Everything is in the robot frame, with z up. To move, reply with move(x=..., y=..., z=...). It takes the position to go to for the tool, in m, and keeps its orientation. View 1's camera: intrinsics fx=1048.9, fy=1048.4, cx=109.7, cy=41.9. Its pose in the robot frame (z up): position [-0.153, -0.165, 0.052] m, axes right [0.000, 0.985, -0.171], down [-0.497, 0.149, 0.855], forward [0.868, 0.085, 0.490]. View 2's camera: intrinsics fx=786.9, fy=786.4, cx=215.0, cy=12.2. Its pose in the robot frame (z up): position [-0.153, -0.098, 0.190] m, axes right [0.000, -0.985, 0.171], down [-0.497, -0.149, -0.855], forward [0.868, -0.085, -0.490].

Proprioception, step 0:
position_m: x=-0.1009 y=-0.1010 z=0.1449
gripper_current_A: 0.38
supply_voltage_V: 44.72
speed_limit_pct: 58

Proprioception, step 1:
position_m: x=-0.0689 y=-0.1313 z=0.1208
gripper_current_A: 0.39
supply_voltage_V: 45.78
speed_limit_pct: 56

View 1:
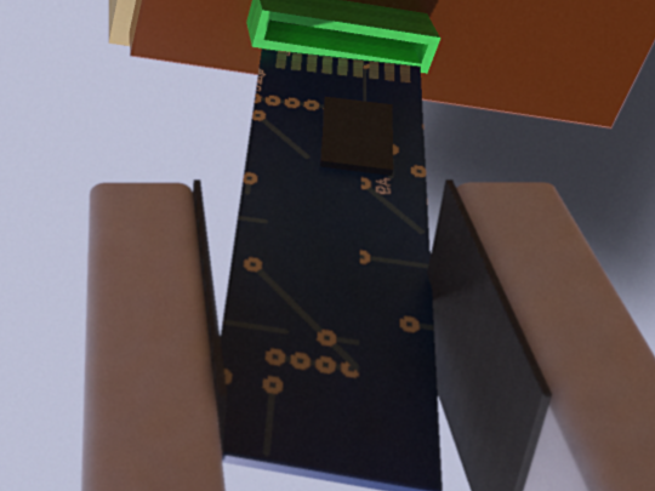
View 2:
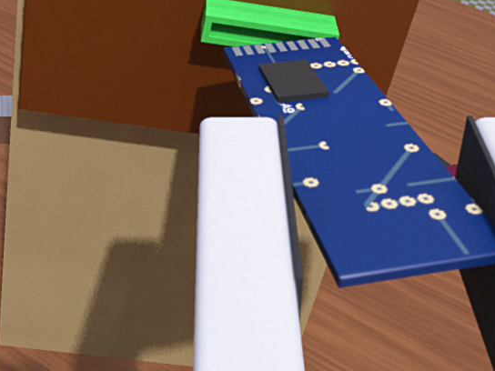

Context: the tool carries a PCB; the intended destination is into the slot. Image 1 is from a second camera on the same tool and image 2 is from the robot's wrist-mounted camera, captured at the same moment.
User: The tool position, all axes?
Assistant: x=-0.0689 y=-0.1313 z=0.1208
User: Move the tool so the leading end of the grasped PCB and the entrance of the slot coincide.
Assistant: move(x=-0.0652, y=-0.1299, z=0.1198)
